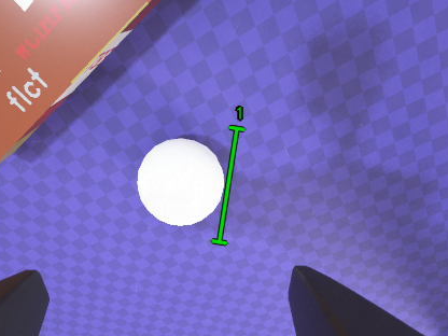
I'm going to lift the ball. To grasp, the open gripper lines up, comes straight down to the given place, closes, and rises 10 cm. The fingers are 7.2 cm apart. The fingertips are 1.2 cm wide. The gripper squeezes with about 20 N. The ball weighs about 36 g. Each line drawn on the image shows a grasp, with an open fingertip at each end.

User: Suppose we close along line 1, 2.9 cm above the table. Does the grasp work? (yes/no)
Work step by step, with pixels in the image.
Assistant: Open fingertips: [219, 242] and [236, 128]
Way in: clear.
The fingers overlap it by 0.9 cm from their tips.
They meet a corner or a slope.
That's too steep for friction to hold.
Answer: no
